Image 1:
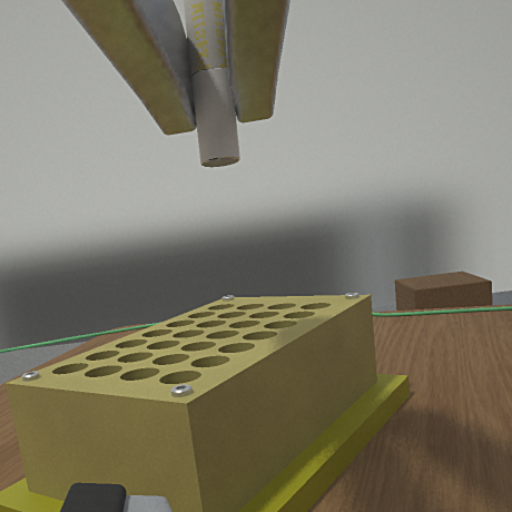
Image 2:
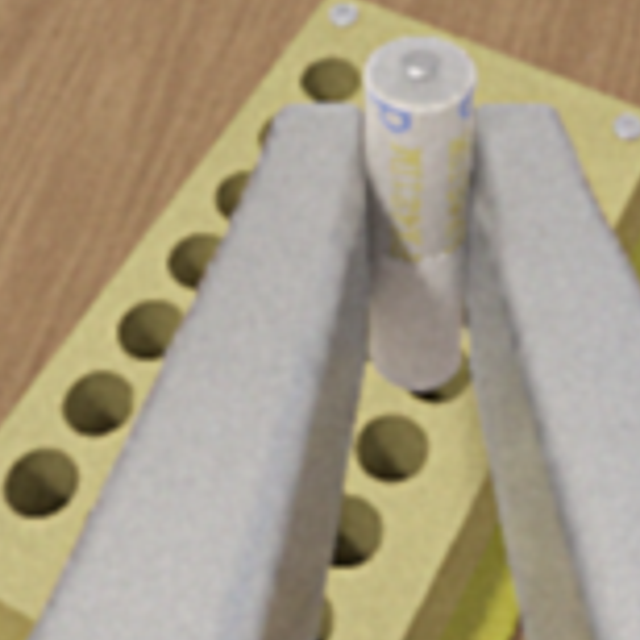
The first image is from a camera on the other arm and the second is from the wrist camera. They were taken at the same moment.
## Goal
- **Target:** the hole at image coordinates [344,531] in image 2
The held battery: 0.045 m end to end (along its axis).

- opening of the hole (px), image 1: x=210, y=361
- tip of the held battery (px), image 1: x=220, y=163
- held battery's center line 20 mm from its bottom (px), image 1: x=212, y=85
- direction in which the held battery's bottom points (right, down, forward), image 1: [0.11, 0.99, 0.07]
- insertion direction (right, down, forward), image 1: [0.14, 0.97, 0.22]
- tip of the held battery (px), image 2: x=416, y=354
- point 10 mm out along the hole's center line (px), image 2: x=342, y=503
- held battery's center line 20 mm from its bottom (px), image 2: x=417, y=238
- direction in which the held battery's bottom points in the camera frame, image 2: [0.00, 0.74, 0.67]
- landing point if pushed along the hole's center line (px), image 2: x=414, y=535
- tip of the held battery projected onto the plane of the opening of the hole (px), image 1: x=244, y=358
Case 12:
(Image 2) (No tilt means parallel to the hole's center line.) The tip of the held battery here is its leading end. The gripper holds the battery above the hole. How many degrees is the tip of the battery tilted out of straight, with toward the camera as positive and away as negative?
+8.4°
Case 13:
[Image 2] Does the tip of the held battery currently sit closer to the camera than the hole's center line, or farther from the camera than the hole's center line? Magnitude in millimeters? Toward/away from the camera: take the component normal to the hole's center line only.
1.1 mm closer
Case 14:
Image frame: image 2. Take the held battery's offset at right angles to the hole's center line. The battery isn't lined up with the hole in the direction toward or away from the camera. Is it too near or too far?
Too near
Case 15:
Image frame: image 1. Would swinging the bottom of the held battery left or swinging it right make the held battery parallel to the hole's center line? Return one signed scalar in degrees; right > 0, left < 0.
1.3
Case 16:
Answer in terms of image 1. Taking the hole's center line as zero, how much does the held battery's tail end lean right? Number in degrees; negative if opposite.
1.3
